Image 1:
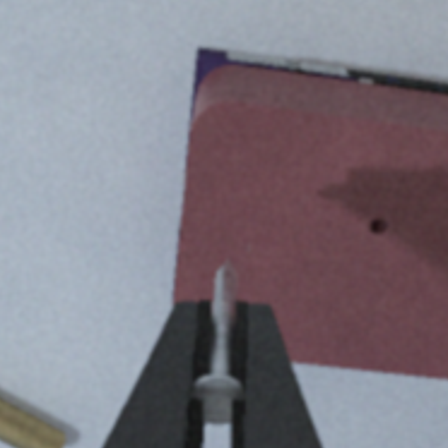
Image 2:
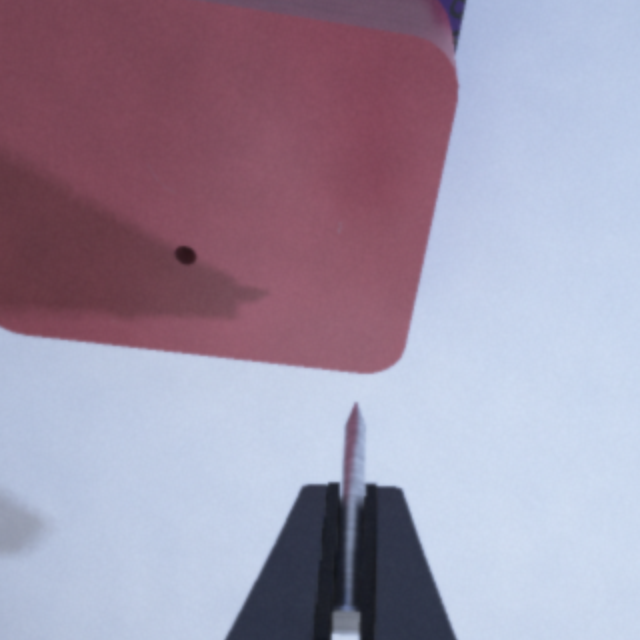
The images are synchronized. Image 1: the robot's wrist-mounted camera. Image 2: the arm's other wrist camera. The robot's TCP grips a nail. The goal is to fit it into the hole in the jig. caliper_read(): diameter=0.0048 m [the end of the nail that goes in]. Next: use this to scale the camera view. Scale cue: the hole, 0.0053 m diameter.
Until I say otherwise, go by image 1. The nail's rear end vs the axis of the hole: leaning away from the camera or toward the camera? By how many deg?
toward, 5°

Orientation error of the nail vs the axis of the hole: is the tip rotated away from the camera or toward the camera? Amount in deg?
away, 5°
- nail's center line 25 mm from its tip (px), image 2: (352, 497)

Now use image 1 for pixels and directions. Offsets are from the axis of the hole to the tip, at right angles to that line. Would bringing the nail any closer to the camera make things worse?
Yes

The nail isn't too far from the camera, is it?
No, it isn't.
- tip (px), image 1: (228, 261)
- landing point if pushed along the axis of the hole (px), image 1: (232, 187)
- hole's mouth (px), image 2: (185, 255)
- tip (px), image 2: (356, 402)
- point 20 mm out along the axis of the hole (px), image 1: (388, 264)
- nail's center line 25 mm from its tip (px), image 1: (223, 318)
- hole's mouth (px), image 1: (378, 226)

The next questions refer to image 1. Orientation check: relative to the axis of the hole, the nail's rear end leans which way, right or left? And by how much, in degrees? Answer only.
right, 1°
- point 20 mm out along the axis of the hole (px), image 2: (168, 306)
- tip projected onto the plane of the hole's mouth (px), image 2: (361, 299)

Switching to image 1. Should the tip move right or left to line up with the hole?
right
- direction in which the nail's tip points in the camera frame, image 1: [0.00, -0.50, 0.87]
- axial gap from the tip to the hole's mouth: 37.5 mm

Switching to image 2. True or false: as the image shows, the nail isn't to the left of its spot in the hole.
True

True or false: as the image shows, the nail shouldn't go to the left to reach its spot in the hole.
False
